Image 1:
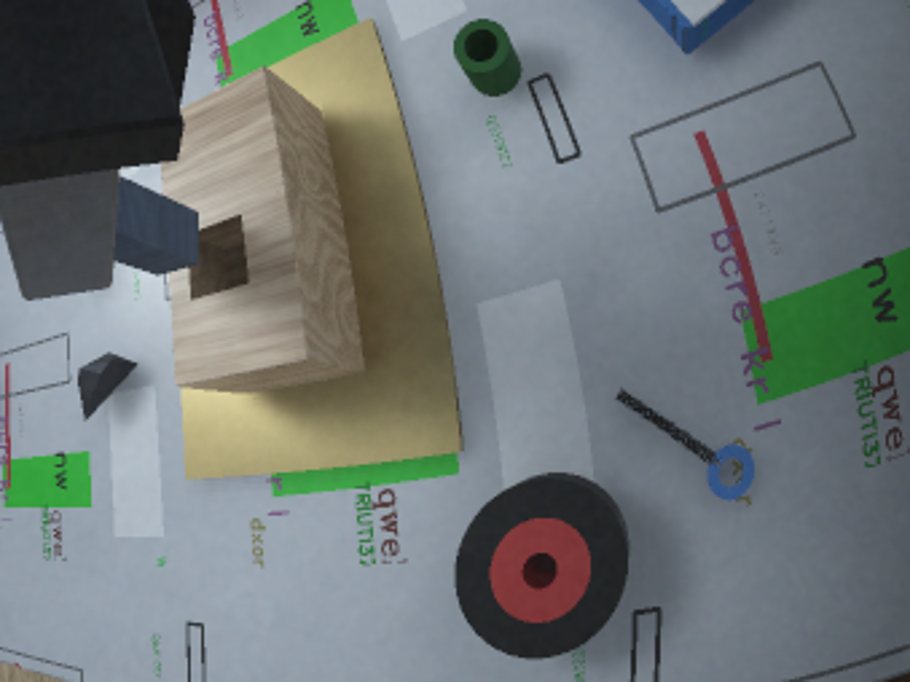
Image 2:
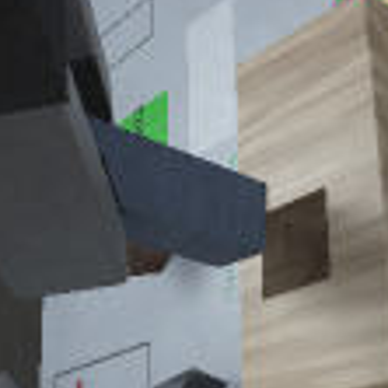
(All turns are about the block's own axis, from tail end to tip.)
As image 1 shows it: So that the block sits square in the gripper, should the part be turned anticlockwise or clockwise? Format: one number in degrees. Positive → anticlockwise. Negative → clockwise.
12
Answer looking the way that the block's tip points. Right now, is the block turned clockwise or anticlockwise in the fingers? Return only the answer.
clockwise
